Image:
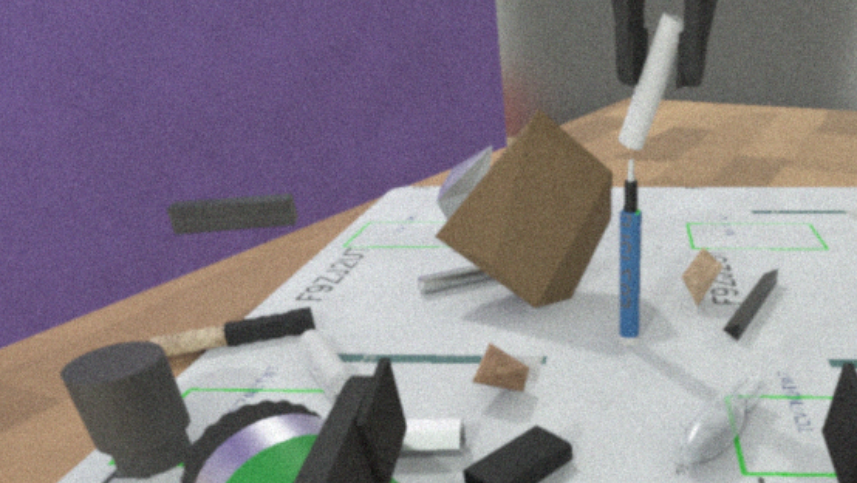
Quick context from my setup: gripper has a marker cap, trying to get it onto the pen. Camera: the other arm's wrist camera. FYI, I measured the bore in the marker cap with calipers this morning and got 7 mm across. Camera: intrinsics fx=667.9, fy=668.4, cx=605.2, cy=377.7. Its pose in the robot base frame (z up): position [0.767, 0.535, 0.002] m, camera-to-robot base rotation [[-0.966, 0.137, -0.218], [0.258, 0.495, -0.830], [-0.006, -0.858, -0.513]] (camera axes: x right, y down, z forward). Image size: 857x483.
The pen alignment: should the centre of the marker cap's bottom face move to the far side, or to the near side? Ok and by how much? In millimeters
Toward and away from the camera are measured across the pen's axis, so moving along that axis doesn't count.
Can't tell exactly from this view: probably between 8.0 mm to the near side and 4.0 mm to the far side. I'd look again from closer, or from another side.
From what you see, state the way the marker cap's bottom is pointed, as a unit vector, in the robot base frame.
[0.29, -0.20, -0.93]
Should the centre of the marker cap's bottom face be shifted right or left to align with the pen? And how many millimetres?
right, 0.7 mm
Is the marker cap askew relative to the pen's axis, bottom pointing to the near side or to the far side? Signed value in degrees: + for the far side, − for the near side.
6.7
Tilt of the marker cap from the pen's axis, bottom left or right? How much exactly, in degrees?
left, 19.9°
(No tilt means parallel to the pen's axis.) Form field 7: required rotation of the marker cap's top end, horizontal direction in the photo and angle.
Left, 19.9°
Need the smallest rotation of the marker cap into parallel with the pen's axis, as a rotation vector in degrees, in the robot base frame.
[12, 17, 0]
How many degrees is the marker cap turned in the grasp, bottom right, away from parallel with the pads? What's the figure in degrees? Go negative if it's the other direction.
-20.9
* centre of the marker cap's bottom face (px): [630, 144]
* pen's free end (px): [631, 159]
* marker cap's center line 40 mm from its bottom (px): [667, 44]
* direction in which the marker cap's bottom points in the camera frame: [-0.33, 0.74, 0.58]
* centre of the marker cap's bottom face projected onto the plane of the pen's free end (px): [629, 160]
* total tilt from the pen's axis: 20.9°
